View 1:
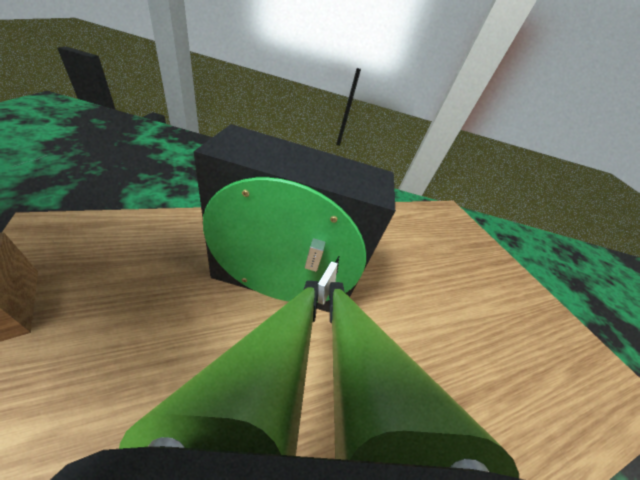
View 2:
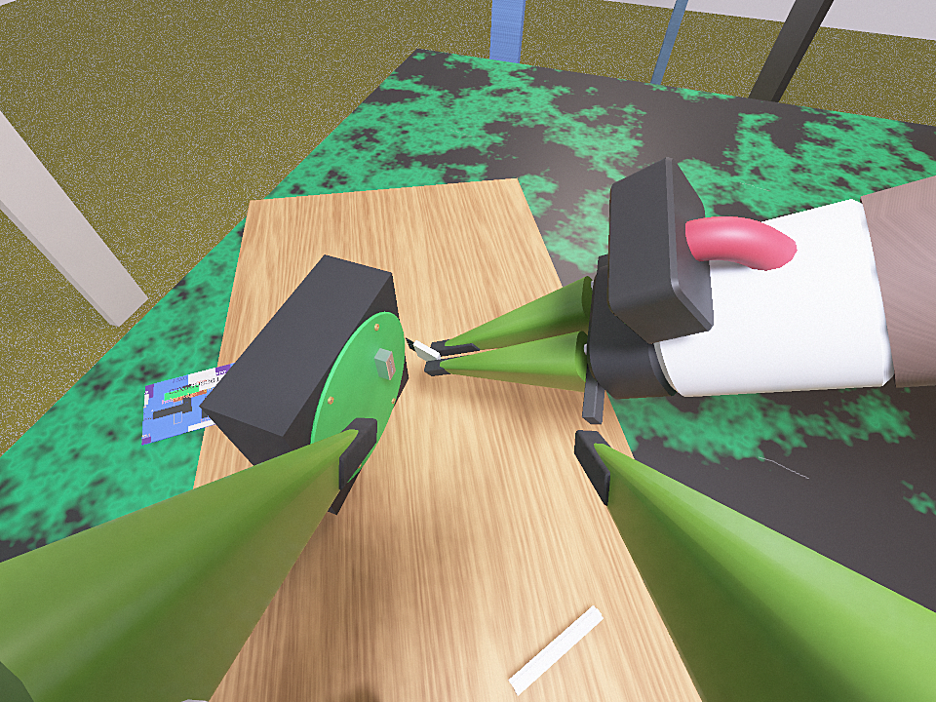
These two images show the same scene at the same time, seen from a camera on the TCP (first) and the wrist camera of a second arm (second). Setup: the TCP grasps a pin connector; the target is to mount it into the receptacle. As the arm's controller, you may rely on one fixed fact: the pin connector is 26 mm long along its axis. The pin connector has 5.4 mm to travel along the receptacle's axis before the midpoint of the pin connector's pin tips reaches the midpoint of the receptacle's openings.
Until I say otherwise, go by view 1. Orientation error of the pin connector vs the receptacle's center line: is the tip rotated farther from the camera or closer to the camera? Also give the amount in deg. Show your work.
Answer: Tip at [338, 264]
20 mm back along its center line: [325, 287]
If it were straight, that would be at [333, 290]
The difference has a component of 0.1 px closer to the camera
At about 1.11 px/mm, that's 0.1 / 1.11 = 0.1 mm
Its tail end leans asin(0.1 / 20) = 0° that way
So: 0°

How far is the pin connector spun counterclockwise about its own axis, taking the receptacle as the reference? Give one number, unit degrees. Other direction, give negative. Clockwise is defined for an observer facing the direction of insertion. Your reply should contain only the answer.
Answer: 11

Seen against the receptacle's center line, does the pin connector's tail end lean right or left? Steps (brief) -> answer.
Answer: Tip at [338, 264]
20 mm back along its center line: [325, 287]
If it were straight, that would be at [333, 290]
The difference has a component of 8.7 px left
At about 1.82 px/mm, that's 8.7 / 1.82 = 4.8 mm
Its tail end leans asin(4.8 / 20) = 14° that way, so its tip points right
So: left

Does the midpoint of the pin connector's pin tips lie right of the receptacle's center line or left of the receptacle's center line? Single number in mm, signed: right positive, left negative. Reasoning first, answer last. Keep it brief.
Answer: Tip at [338, 264], receptacle at [313, 260]
Gap along the axis ≈ 5.4 mm
Pushed straight in, it lands at [339, 257]
Its miss has a component of 24.7 px right
Scale that way ≈ 1.58 px/mm
Offset = 24.7 / 1.58 = 15.6 mm
So: 15.6

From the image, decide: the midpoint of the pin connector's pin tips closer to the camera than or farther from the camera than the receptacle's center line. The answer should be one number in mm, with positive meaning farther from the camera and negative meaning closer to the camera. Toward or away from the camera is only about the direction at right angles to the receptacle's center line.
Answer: -7.6
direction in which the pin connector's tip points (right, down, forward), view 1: [0.41, -0.58, 0.70]
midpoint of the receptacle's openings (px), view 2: [391, 366]
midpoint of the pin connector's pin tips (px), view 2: [407, 342]
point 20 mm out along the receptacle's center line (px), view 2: [420, 375]
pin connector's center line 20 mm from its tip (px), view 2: [432, 357]
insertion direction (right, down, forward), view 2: [-0.94, -0.28, 0.19]
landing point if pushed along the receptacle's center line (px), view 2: [399, 340]

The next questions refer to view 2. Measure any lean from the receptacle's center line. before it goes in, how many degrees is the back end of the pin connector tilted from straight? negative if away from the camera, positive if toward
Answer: +7°

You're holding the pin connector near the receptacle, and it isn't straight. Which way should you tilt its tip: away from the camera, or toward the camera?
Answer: toward
